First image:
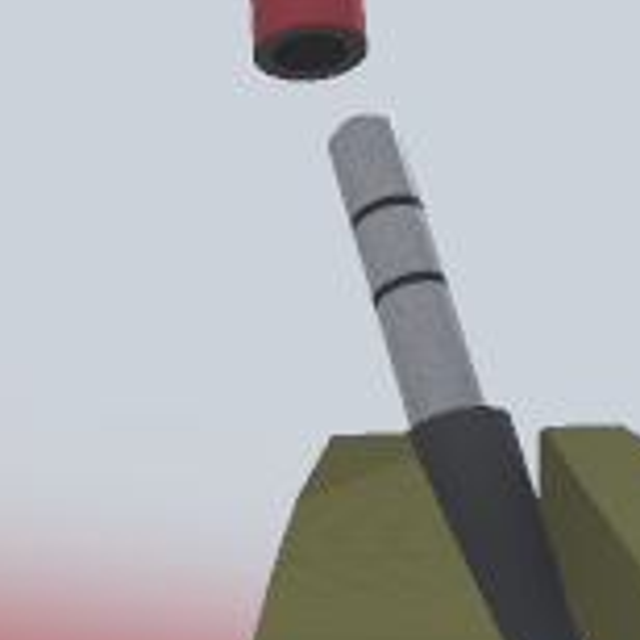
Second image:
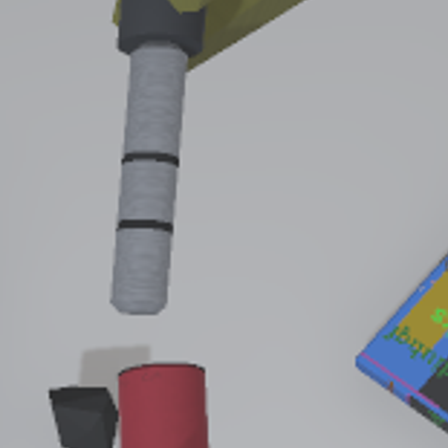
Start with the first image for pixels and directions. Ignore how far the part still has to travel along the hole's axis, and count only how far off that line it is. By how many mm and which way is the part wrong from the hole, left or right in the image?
3.8 mm right
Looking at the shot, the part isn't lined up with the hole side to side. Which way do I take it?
Left
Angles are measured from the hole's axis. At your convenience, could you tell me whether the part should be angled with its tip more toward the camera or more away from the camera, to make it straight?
Toward
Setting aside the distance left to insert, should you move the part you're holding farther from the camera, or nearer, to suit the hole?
Nearer
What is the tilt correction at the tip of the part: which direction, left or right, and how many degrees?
Right, 10°
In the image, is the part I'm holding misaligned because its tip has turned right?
No
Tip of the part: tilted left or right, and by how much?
Left by 10°
